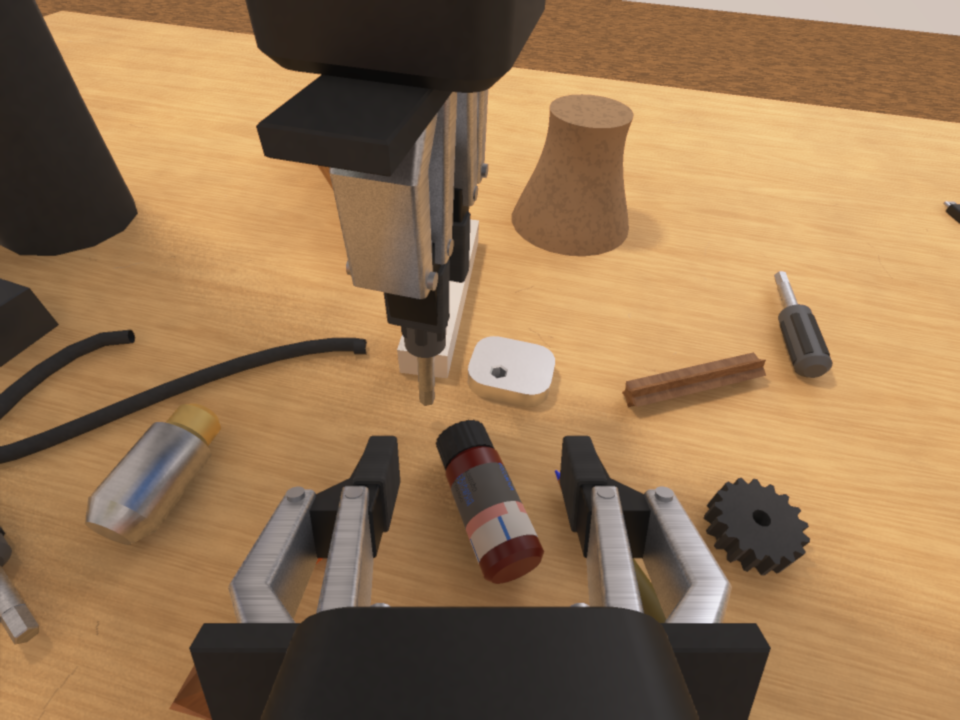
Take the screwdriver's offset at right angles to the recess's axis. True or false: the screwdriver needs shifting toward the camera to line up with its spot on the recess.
False
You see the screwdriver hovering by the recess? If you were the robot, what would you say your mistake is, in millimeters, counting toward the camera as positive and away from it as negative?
+20.6 mm
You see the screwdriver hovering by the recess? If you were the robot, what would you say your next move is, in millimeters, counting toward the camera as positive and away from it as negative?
-20.6 mm
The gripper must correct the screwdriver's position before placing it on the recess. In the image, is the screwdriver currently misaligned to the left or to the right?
To the left
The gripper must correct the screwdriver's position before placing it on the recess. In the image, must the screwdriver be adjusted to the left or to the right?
To the right
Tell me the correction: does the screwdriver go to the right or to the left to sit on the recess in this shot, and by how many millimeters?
To the right, 31.3 millimeters
